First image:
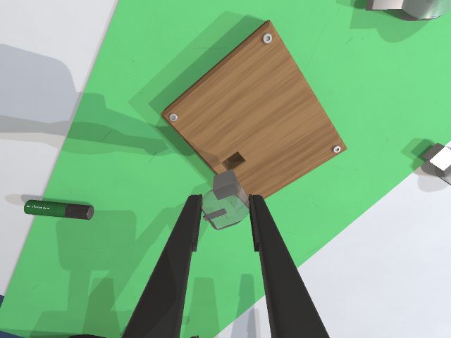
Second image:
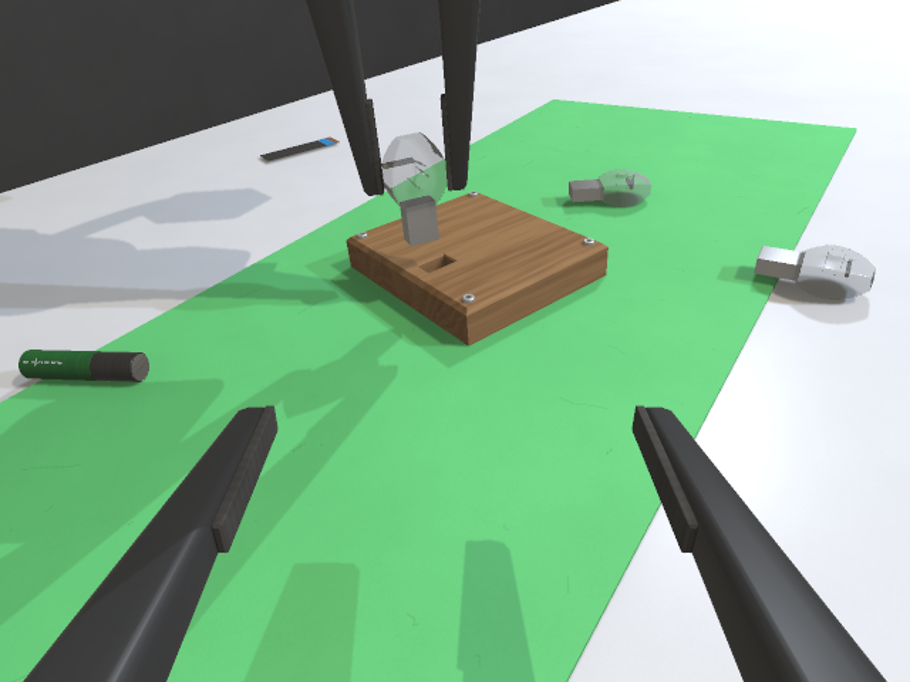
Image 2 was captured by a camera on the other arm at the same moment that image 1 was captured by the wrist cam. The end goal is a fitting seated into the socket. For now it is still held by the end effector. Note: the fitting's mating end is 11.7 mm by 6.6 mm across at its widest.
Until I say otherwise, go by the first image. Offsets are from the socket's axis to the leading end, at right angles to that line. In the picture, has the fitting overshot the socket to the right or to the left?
It has overshot to the left.
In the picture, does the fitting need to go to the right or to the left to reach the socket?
It needs to go to the right.
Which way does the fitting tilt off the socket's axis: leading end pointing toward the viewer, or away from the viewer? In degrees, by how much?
0 deg
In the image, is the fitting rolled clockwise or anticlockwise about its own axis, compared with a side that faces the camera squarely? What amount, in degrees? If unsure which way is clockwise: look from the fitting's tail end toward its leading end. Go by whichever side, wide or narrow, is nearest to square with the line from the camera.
25 deg anticlockwise
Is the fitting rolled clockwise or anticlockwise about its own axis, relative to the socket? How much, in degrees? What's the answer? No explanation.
13 deg clockwise
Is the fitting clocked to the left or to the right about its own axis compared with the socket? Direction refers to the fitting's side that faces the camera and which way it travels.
Right
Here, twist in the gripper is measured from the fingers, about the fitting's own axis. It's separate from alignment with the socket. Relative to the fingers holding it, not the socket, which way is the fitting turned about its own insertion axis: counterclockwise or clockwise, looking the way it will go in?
Counterclockwise
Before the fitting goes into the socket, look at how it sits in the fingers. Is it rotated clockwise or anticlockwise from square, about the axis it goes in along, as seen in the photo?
It's rotated anticlockwise from square.
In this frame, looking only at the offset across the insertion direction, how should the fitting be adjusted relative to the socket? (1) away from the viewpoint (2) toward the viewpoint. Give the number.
2
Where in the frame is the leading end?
[225, 176]
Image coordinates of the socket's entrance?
[232, 162]
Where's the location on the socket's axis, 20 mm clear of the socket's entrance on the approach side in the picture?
[233, 179]
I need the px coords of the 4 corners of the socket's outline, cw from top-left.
[220, 163], [237, 152], [245, 161], [228, 172]
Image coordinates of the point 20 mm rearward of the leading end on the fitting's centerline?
[225, 196]
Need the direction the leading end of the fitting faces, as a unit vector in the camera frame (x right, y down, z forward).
[0.00, -0.48, 0.87]
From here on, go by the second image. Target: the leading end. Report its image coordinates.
[421, 239]
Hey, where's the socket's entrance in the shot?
[436, 263]
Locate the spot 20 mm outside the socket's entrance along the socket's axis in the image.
[431, 215]
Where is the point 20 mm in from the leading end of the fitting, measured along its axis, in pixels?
[416, 189]
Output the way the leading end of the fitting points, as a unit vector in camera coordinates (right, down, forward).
[0.07, 0.82, 0.57]
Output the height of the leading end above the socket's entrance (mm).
12
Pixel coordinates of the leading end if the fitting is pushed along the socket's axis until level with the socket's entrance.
[424, 267]
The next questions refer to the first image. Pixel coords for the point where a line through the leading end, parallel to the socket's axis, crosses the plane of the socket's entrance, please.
[225, 166]
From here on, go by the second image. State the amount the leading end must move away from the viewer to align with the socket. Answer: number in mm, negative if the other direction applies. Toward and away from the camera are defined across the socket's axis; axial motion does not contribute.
3
